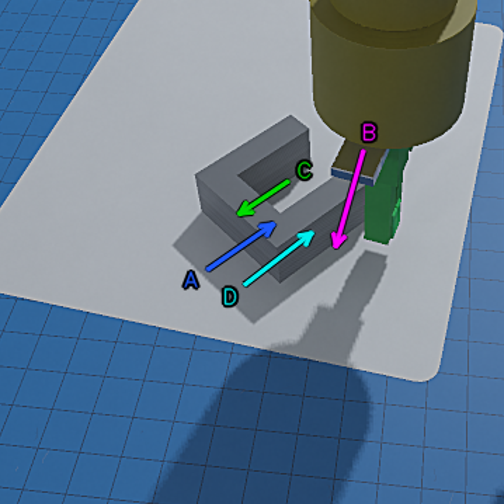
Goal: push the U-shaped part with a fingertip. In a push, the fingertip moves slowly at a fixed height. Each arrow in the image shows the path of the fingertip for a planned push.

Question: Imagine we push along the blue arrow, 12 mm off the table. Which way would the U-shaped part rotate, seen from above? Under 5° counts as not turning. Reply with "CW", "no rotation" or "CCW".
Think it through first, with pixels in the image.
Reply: The push goes from (208, 269) to (272, 224).
In the image, it goes mostly right.
The center of mass is at (278, 200). Projected to the push's height, it's at (278, 205).
The push's line passes below the center of mass.
Pushing right, below the center of mass, turns it counterclockwise.
Answer: CCW
